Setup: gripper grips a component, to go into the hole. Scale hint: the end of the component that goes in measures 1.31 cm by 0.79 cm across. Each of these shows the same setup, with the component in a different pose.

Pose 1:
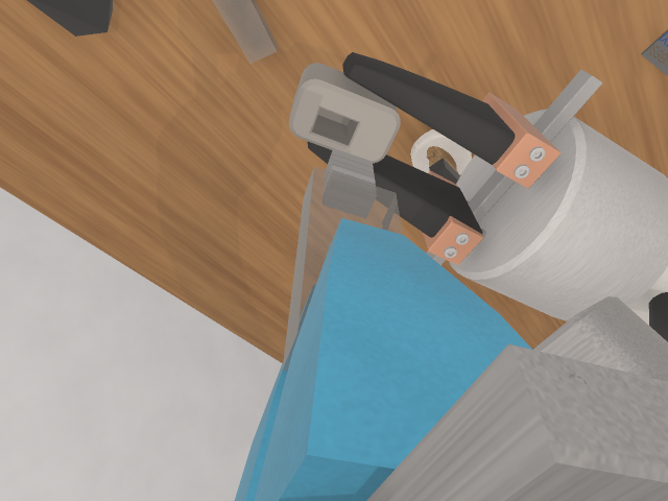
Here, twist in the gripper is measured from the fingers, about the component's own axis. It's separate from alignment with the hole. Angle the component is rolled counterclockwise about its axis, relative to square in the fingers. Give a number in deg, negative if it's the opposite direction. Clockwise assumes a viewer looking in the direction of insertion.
0

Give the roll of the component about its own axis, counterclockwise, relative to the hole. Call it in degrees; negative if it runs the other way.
3

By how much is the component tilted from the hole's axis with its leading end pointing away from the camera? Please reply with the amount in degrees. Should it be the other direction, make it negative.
3

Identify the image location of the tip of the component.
[348, 165]

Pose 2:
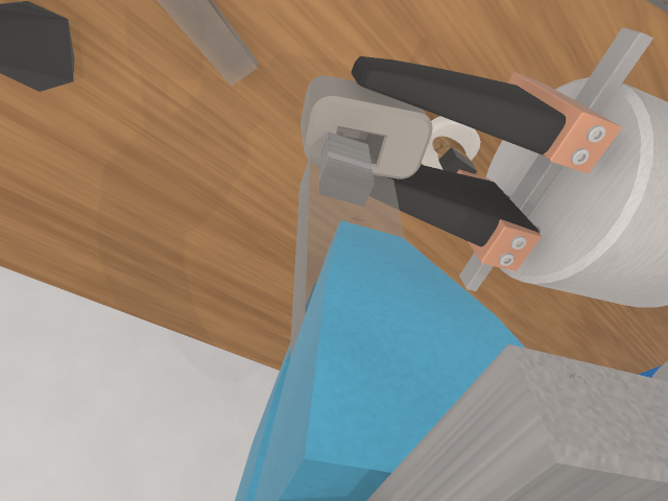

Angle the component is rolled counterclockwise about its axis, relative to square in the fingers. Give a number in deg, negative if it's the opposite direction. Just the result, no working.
0

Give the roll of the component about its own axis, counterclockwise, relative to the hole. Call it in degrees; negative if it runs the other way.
-6

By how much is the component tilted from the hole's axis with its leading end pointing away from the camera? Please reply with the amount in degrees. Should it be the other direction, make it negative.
-1

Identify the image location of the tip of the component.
[344, 148]
